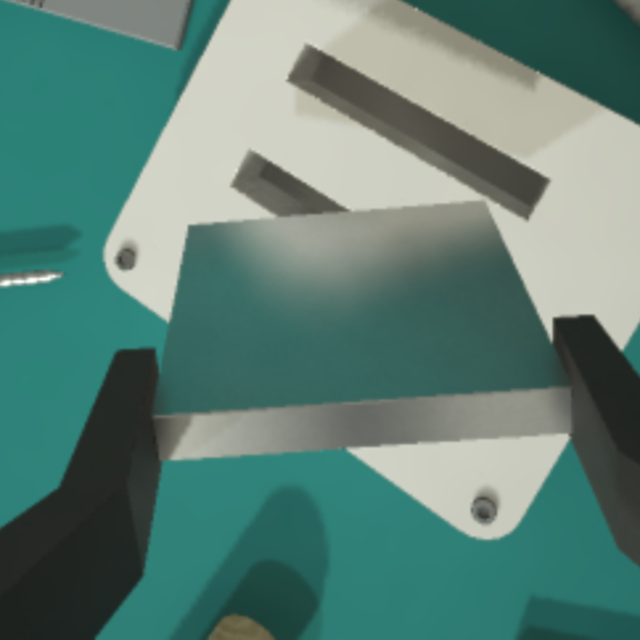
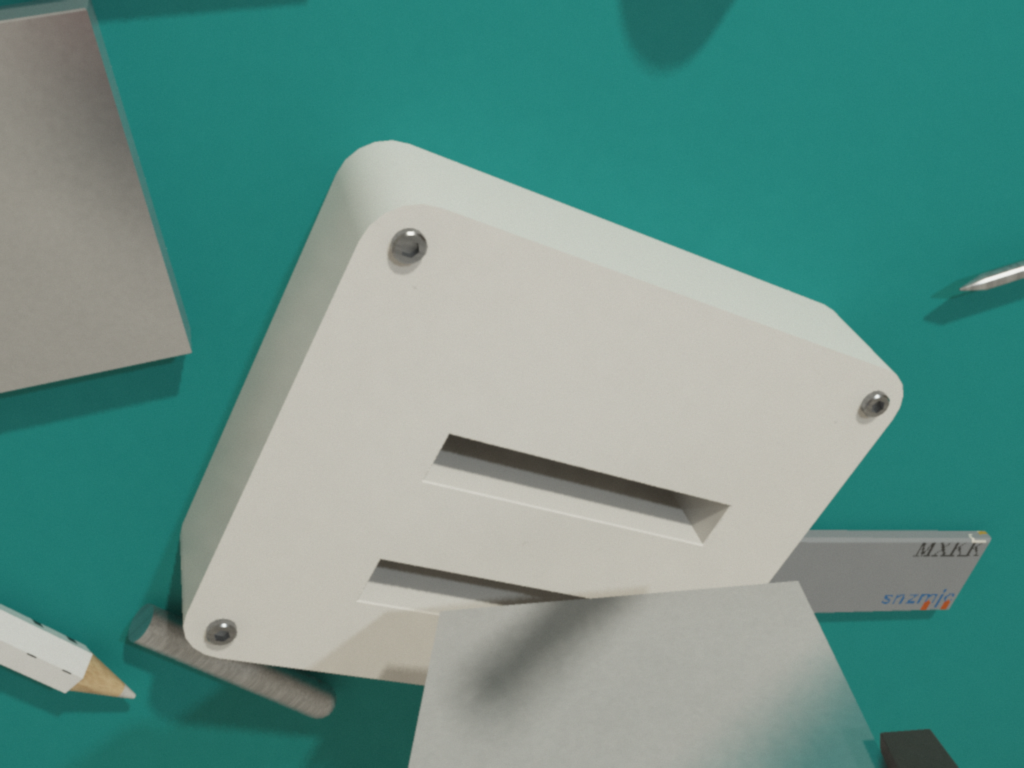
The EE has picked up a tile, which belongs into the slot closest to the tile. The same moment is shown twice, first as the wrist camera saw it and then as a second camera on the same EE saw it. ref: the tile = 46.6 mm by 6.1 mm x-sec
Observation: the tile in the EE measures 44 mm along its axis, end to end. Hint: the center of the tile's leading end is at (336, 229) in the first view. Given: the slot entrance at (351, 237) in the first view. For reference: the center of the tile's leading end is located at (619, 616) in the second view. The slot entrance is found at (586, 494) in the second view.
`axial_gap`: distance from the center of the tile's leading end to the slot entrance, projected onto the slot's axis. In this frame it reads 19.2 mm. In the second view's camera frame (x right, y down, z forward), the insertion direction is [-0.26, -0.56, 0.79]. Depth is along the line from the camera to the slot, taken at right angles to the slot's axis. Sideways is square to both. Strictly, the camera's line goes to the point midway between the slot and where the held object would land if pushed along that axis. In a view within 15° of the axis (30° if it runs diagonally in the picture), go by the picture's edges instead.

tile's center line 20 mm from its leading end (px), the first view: (345, 301)
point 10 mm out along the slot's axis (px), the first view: (338, 246)
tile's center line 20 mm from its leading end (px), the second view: (629, 702)
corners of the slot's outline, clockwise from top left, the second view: (449, 434), (730, 506), (703, 545), (424, 481)
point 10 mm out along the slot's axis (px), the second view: (610, 541)
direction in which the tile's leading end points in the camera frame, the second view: [0.03, -0.28, 0.96]
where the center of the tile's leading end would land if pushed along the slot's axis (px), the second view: (573, 520)
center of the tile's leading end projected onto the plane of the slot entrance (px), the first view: (361, 212)
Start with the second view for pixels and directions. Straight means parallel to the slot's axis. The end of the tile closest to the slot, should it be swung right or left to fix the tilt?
It should be swung left.
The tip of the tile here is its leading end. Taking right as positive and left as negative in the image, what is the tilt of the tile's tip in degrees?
8°
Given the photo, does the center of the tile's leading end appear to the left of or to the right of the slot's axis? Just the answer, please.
left
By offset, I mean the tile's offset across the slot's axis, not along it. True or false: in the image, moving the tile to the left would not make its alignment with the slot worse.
False
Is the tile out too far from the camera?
Yes
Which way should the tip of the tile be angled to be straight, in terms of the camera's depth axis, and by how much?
Toward the camera, 24°
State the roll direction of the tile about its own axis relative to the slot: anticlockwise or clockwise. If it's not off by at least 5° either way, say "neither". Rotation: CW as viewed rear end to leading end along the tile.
anticlockwise
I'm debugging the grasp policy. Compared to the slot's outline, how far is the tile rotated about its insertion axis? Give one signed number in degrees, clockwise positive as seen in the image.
-32°
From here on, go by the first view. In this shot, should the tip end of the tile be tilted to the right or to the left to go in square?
It should be tilted to the right.
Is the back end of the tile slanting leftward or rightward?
It slants rightward.
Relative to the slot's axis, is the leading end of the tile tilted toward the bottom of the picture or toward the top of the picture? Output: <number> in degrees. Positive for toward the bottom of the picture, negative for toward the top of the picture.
-19
